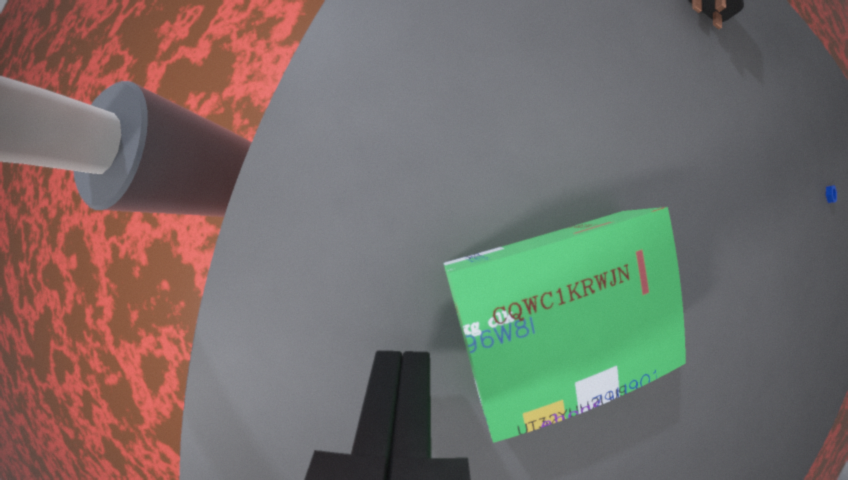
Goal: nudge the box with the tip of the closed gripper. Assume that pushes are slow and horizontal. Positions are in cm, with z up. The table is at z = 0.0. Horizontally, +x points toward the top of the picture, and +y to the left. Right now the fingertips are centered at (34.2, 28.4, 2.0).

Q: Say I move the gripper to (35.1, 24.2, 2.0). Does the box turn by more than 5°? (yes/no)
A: no

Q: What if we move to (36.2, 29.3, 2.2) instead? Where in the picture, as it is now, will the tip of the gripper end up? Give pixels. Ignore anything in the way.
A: (383, 329)
